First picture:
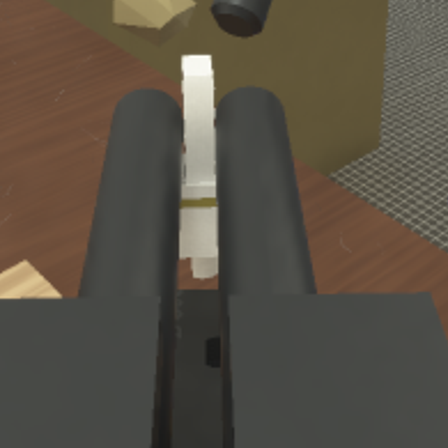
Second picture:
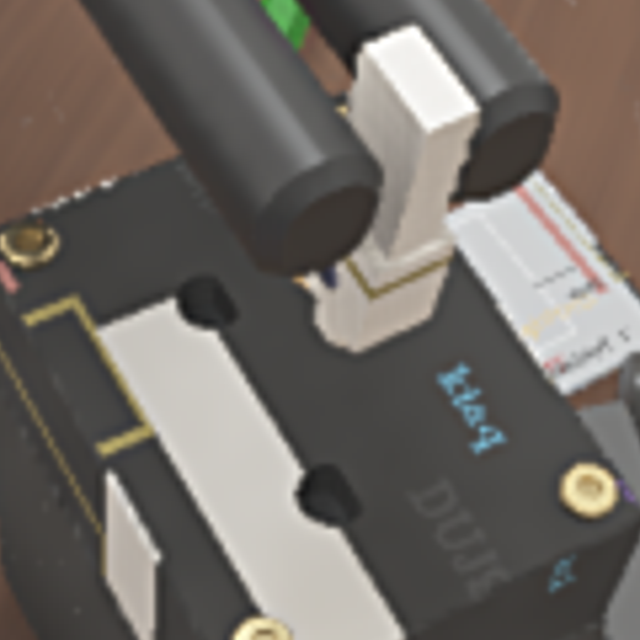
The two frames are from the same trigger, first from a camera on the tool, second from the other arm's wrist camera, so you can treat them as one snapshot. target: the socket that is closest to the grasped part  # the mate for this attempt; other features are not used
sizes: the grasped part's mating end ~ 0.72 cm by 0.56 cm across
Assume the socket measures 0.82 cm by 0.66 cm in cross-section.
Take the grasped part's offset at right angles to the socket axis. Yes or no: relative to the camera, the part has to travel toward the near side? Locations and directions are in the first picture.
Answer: No
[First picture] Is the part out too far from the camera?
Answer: No
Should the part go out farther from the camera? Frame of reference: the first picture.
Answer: Yes
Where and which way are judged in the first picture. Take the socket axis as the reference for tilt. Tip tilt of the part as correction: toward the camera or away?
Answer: As correction, the tip should be tilted 6° away from the camera.
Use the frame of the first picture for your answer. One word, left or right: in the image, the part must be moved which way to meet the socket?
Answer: right
